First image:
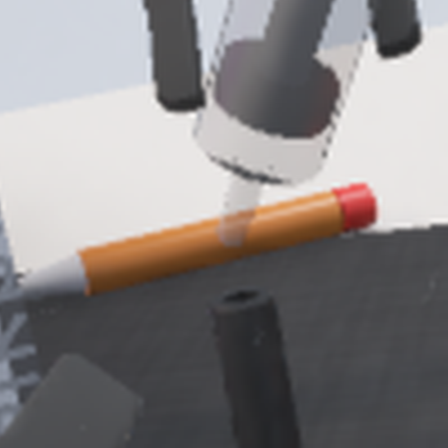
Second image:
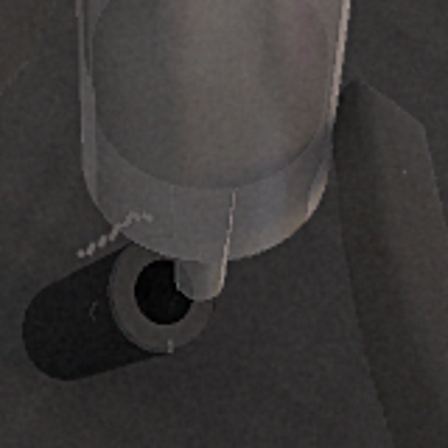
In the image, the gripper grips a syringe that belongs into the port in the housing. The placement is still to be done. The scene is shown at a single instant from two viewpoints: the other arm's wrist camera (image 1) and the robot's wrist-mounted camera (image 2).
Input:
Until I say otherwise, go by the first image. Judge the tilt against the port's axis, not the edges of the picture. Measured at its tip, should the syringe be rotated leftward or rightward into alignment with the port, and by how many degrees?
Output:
Rightward, 23°
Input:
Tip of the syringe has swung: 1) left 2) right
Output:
1
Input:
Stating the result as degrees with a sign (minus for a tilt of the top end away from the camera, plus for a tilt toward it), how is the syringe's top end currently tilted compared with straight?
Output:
+22°
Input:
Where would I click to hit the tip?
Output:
[229, 238]
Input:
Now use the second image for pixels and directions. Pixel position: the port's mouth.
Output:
[164, 292]
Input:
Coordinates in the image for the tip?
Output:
[199, 279]
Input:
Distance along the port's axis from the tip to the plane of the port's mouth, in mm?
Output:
10.2 mm
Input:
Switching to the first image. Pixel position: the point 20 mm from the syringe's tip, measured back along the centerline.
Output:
[261, 137]
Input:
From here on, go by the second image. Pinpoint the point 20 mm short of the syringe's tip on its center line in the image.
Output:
[206, 141]
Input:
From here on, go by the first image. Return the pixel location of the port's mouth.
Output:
[240, 297]
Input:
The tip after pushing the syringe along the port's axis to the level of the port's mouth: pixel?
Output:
[240, 296]
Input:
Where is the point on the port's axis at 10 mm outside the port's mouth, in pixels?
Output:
[229, 240]
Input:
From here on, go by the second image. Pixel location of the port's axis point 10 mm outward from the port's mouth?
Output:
[199, 278]
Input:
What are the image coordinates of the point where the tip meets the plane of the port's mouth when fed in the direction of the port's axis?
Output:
[163, 293]
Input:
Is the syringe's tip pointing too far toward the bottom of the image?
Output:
Yes
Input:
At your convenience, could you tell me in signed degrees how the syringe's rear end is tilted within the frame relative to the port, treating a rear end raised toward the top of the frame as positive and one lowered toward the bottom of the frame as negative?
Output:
+31°
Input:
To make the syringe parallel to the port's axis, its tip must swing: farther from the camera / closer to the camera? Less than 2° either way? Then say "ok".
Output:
closer
